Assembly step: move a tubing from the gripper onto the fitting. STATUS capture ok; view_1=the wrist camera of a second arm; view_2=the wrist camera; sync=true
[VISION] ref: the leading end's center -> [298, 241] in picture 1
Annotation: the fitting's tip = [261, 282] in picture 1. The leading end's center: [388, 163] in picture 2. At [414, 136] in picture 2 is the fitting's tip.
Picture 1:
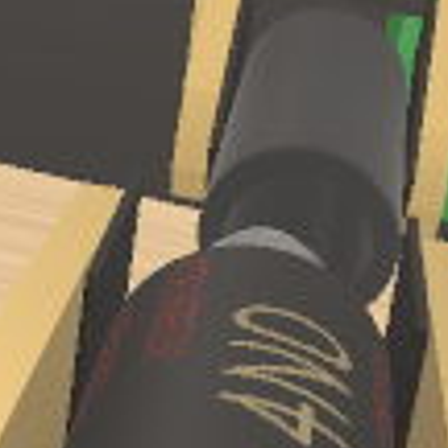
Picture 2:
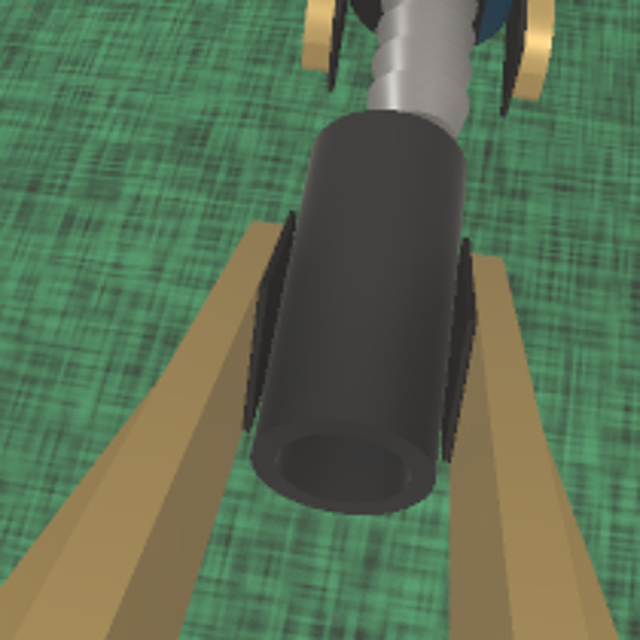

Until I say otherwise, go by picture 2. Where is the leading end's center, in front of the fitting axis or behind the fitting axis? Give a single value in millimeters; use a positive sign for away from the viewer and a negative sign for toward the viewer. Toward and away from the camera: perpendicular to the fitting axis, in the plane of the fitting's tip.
-2.1
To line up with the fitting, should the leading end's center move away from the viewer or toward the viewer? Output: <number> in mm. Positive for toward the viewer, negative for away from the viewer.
-2.1
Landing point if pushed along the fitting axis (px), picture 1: [295, 262]
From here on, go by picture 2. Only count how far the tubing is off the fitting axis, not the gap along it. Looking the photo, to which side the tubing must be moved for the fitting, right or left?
Right
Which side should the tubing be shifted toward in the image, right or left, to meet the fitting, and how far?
Right, 2.3 mm
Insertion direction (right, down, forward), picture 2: [0.11, -0.86, 0.50]
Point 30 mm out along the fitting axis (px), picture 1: [278, 178]
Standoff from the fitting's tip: 5.5 mm
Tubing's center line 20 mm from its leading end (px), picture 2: [365, 318]
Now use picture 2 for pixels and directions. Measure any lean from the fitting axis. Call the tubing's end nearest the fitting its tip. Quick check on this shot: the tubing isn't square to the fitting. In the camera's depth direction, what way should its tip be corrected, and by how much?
Toward the camera, 8°
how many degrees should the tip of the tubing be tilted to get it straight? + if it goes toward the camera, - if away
+8°
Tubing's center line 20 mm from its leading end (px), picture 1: [314, 147]
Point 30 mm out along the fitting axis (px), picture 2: [384, 389]
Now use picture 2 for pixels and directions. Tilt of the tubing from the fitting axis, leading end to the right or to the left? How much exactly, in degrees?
Right, 1°
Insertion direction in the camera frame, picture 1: [-0.05, 0.33, -0.94]
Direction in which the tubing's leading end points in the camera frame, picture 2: [0.12, -0.78, 0.61]
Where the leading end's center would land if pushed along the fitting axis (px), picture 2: [394, 121]
